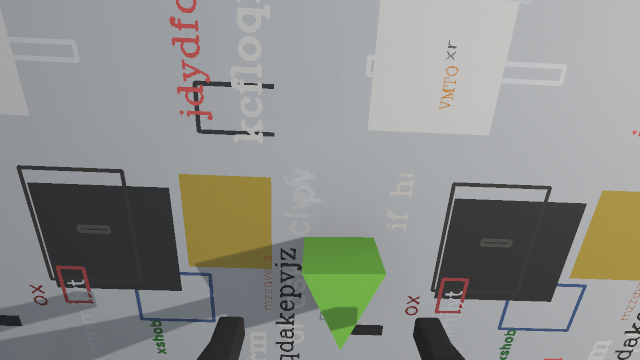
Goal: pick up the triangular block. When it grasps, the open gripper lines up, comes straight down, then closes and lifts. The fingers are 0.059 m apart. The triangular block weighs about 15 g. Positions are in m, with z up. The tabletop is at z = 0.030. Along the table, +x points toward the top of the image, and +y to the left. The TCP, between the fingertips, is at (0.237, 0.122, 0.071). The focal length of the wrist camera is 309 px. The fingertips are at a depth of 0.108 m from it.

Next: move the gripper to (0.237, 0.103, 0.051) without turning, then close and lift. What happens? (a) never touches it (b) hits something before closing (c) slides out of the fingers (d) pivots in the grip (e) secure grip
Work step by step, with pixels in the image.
Open fingertips: (302, 287) and (445, 288)
Their height above the table: 0.021 m
Way in: clear.
The fingers overlap it by 0.006 m from their tips.
Width at the pads: 0.025 m
Once gripped, the pads press on it about 25° from head-on.
Weight: about 15 g
Center of mass: (340, 279), 0.001 m horizontally from the middle of where it's gripped
The pads can hold that.
Answer: e

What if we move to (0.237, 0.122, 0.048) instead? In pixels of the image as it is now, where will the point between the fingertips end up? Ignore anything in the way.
(327, 283)

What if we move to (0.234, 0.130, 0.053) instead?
(307, 297)
